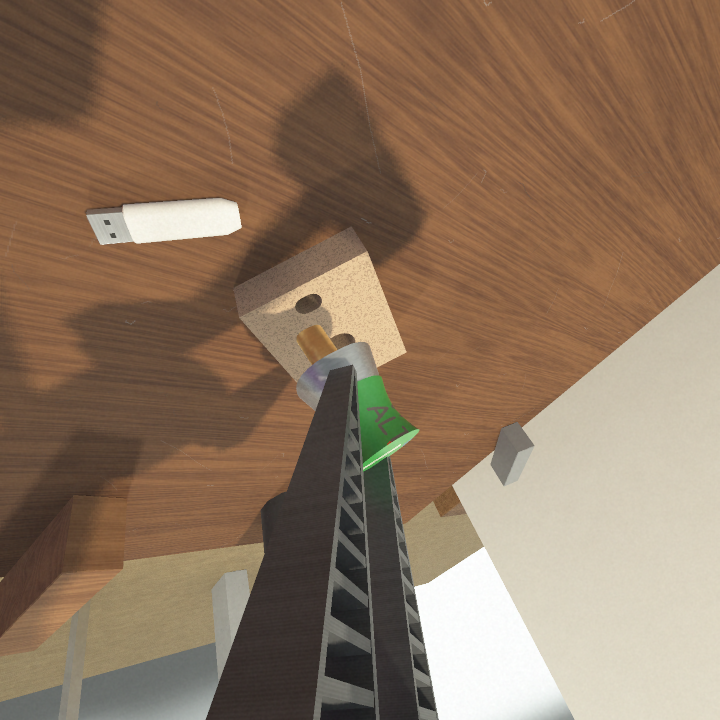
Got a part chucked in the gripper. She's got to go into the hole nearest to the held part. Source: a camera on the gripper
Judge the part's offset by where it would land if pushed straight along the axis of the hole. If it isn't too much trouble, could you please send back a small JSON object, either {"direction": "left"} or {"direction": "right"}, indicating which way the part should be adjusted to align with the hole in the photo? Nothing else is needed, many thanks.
{"direction": "right"}
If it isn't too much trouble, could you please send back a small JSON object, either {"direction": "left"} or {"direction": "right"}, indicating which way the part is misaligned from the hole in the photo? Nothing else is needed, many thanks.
{"direction": "left"}
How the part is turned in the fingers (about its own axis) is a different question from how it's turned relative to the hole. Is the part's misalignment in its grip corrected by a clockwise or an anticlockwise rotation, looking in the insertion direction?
Anticlockwise
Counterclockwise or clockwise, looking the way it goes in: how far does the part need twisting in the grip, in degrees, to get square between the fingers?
counterclockwise, 11 degrees
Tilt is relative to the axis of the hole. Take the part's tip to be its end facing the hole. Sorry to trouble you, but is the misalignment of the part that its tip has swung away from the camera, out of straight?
No
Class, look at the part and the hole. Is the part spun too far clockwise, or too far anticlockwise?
clockwise
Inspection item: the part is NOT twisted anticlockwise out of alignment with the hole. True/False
True
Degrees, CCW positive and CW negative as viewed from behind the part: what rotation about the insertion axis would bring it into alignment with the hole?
17°
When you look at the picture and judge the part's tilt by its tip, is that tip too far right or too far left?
The tip is too far left.
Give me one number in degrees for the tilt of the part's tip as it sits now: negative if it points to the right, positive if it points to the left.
+12°
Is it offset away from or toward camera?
Toward
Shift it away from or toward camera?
Away
